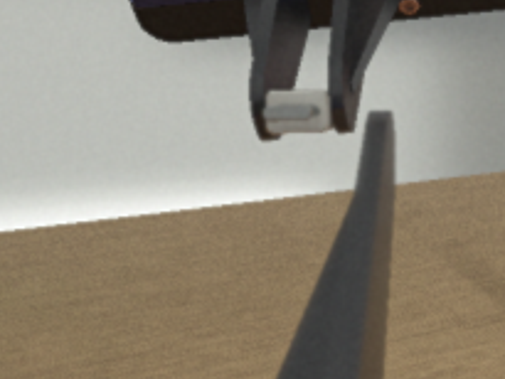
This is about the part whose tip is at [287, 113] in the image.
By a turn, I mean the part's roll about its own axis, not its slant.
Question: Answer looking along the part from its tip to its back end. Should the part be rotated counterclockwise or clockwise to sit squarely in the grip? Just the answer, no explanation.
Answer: counterclockwise
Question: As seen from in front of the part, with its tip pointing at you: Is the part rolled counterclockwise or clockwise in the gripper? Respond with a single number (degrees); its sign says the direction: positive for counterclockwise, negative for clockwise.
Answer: -4
